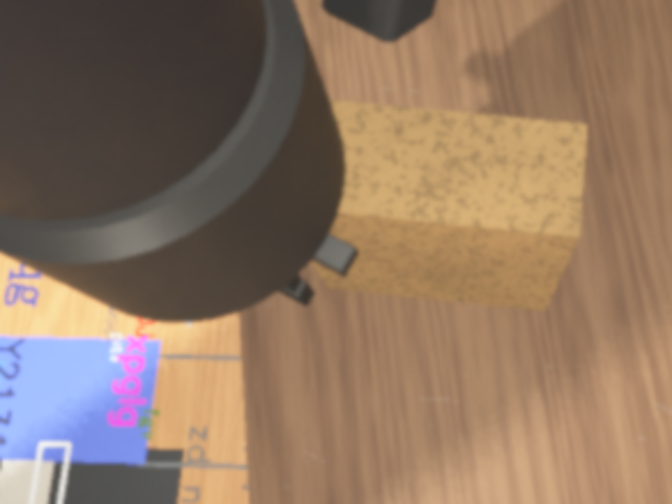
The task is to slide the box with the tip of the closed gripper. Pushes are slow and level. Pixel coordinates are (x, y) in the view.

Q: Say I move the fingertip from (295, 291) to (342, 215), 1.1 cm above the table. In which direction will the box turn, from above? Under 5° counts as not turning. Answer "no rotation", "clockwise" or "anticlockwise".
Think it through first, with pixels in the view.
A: In the view, it goes mostly up.
The center of mass is at (437, 219). Projected to the push's height, it's at (440, 250).
The push's line passes left of the center of mass.
Pushing up, left of the center of mass, turns it clockwise.
Answer: clockwise
